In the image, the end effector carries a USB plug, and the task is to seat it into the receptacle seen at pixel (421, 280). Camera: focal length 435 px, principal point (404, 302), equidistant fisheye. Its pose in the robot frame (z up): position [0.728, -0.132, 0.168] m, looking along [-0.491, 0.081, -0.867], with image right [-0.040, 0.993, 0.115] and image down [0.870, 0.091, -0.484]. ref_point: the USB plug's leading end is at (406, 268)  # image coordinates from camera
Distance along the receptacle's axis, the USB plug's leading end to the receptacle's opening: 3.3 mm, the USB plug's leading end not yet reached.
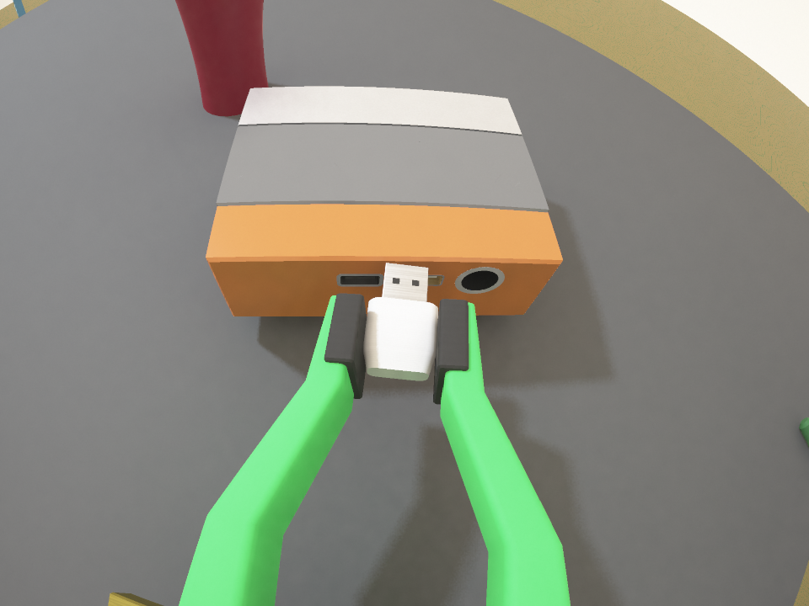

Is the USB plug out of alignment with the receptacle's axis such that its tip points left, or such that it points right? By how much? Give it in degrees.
right, 7.9°
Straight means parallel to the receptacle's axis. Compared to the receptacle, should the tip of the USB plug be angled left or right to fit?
Left.
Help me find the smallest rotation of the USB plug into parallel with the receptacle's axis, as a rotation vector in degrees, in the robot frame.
[0, -1, 8]
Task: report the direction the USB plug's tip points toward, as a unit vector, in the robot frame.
[-1.00, 0.03, 0.01]
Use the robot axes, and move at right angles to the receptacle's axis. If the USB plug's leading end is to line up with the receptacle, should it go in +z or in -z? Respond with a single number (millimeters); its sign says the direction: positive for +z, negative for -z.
-11.3
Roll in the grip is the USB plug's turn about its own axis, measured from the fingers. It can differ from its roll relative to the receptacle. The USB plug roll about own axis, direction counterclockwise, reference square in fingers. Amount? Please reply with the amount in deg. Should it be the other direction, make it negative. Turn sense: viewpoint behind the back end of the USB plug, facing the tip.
-6.7
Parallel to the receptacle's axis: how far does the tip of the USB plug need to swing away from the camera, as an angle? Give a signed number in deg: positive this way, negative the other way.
-0.7
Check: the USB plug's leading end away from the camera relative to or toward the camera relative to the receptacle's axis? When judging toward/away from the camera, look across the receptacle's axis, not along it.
toward
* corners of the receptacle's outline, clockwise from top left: (401, 275), (443, 276), (440, 284), (400, 284)
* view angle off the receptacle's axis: 58.6°
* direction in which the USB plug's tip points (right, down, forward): [0.07, -0.87, 0.48]
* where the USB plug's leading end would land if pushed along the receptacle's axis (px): (405, 259)
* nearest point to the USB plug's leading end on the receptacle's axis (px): (422, 289)
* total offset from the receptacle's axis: 12.9 mm
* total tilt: 7.9°
